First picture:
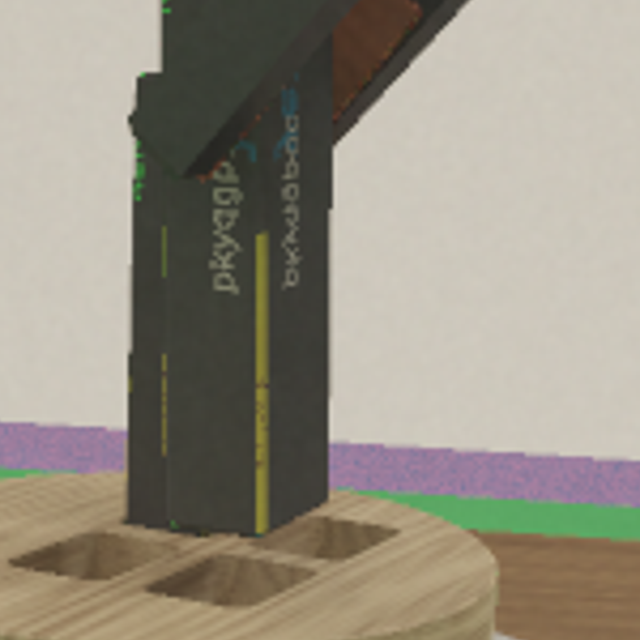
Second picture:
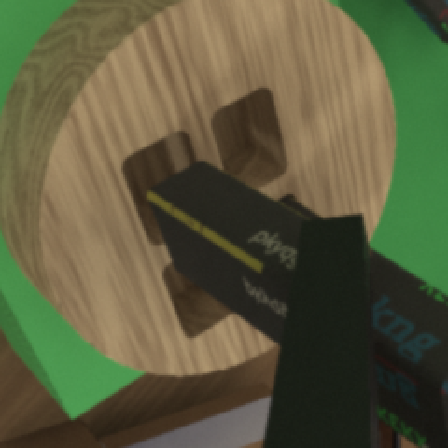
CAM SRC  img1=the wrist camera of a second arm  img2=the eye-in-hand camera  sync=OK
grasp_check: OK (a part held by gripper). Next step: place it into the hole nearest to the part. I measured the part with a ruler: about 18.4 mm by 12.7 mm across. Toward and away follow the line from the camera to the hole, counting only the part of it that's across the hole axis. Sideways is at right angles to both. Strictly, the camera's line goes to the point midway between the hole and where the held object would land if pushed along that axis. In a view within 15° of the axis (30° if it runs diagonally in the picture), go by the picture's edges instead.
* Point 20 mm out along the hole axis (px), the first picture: (239, 410)
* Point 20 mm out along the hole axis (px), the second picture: (229, 233)
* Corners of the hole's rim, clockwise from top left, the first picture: (135, 590), (221, 552), (324, 571), (244, 611)
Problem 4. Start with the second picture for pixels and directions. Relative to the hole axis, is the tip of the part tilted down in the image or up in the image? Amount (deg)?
2.3° down
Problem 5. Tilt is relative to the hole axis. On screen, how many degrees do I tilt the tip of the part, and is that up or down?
2.3°, up
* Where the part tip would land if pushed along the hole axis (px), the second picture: (167, 199)
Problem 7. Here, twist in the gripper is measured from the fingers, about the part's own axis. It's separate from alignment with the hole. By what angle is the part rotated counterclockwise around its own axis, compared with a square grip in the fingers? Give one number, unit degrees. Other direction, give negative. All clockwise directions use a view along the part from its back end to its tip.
0.0
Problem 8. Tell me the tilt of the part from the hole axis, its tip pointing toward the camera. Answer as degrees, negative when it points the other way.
-1.1
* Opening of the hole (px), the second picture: (168, 189)
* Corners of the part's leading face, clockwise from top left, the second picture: (148, 191), (201, 161), (226, 237), (177, 267)
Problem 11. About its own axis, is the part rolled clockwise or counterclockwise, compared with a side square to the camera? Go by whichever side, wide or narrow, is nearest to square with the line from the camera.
Clockwise
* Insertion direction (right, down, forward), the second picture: [-0.65, -0.45, 0.62]
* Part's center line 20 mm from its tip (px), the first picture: (249, 343)
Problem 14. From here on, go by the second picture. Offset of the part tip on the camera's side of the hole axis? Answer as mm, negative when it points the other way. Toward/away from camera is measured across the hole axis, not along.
-1.1
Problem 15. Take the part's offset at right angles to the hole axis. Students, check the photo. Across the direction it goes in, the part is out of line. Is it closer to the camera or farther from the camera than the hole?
Farther
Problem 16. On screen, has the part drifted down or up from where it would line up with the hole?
Down
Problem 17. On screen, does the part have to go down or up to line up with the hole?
Up
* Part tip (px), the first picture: (249, 515)
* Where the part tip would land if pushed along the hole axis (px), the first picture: (246, 578)
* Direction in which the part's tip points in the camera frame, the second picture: [-0.66, -0.41, 0.63]
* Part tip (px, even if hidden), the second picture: (189, 215)
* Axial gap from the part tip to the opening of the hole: 7.5 mm
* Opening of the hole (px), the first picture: (232, 580)
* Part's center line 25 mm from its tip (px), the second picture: (272, 269)
